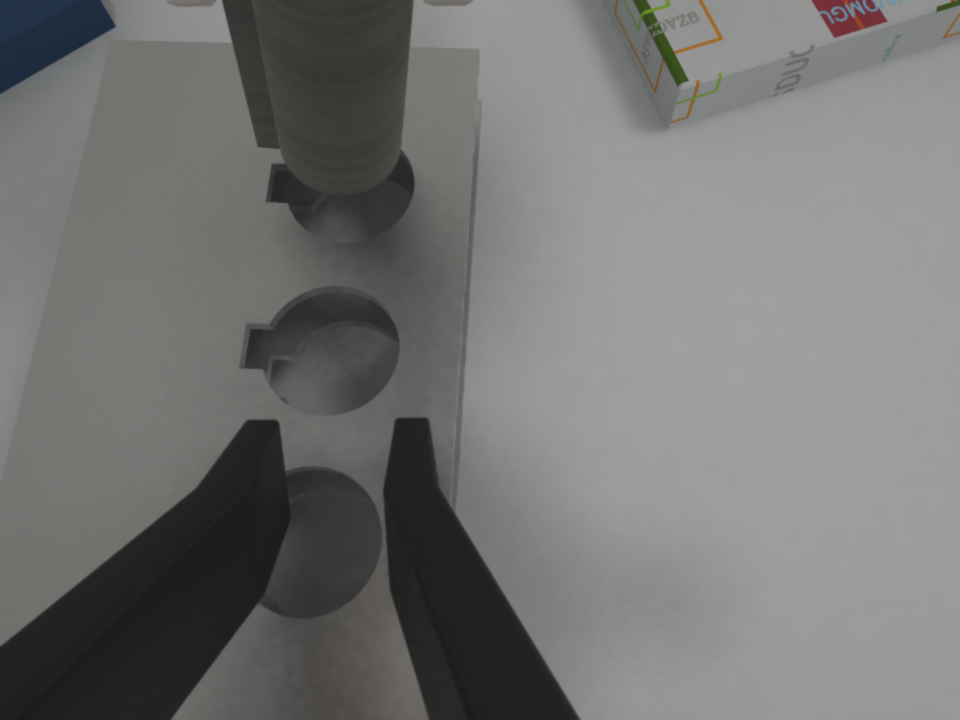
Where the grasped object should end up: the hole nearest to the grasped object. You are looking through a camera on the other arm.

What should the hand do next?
Swing the grasped object's upper end 7 degrees to the left and 8 degrees away from the viewer, pivoting on its tip. Shift the grasped object 1.8 mm toward the viewer. Then guide it straight in.

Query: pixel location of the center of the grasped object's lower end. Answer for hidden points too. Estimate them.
(340, 143)

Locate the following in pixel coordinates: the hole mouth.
(350, 185)

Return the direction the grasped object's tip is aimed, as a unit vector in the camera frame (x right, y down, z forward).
[-0.13, 0.25, 0.96]

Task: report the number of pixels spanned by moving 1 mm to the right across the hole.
5.9

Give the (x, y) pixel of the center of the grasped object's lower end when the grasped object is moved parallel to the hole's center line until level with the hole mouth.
(350, 175)

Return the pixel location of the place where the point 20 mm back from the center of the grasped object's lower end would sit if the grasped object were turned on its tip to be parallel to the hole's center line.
(314, 58)
